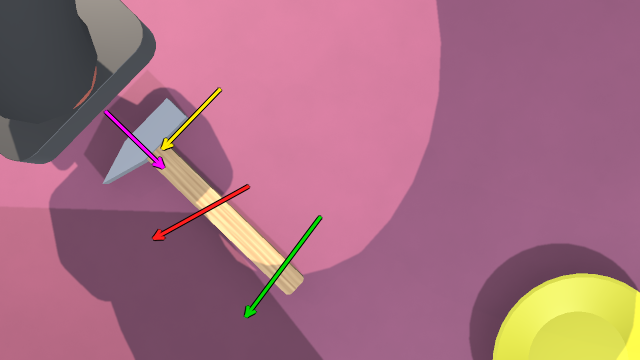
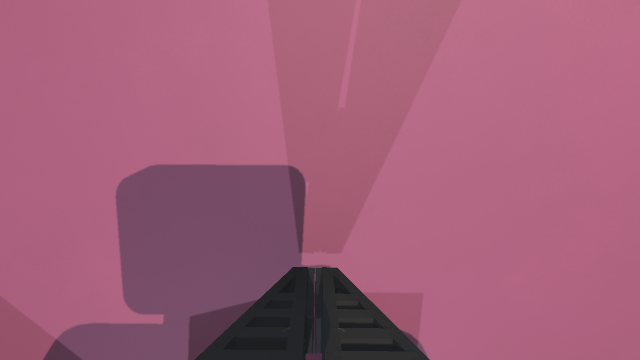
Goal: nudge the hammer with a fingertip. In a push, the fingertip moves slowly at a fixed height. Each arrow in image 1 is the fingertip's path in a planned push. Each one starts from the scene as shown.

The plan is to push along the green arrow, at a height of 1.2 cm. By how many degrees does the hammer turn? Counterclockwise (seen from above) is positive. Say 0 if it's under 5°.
-23

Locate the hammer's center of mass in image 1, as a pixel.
[157, 147]

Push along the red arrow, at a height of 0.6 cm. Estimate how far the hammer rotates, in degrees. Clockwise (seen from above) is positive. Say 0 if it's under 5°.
54
